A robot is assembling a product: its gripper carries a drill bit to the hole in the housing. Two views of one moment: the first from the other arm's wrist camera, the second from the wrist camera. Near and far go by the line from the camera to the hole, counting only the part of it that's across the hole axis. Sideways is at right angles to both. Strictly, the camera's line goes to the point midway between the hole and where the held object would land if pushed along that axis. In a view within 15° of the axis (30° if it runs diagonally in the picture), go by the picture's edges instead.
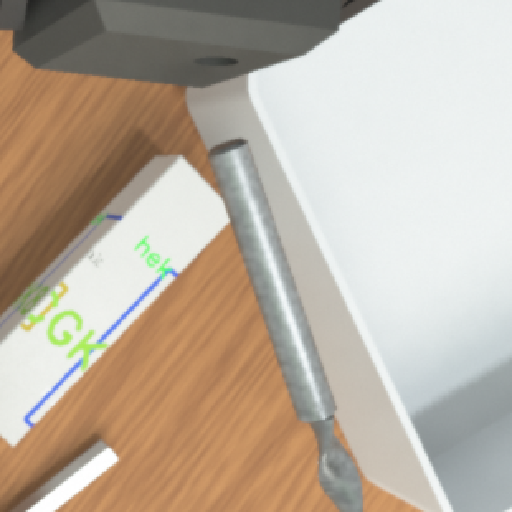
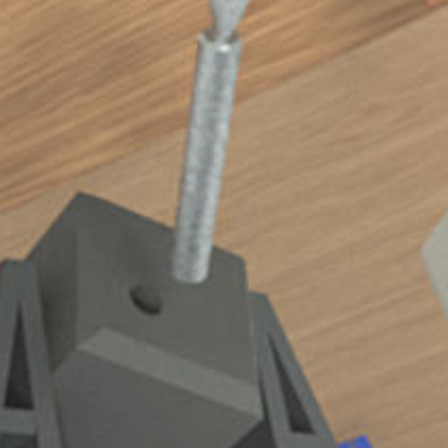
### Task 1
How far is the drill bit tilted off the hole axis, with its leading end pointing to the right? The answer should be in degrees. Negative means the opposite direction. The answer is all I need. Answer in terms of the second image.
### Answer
25
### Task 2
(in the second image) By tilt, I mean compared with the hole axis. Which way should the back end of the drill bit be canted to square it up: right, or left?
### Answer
It should be canted right.
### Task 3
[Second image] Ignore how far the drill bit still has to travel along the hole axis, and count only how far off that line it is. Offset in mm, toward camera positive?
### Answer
2.2 mm
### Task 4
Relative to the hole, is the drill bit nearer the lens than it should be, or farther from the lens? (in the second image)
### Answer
Nearer
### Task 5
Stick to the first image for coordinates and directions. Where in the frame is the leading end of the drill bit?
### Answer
[226, 144]
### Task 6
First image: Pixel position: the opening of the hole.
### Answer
[216, 61]
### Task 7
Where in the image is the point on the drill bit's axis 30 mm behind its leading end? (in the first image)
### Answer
[329, 448]
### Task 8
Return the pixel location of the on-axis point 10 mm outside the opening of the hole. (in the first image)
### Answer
[208, 174]
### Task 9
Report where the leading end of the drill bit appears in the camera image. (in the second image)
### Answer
[187, 272]
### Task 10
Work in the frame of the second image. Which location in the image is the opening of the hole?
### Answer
[146, 299]
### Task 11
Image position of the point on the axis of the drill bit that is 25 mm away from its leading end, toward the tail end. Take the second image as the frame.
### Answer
[219, 50]
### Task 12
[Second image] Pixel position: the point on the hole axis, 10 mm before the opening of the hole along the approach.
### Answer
[202, 239]
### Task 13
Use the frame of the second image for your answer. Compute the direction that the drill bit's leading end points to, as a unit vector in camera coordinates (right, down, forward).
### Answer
[0.00, 0.74, 0.67]
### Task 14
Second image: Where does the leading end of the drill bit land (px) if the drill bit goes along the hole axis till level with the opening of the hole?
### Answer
[145, 317]
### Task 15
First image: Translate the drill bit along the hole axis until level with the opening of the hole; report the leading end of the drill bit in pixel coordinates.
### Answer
[232, 56]
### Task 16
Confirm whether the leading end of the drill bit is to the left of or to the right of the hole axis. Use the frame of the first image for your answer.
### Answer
right
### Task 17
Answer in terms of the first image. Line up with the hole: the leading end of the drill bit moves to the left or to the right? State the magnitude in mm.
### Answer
left, 1.3 mm
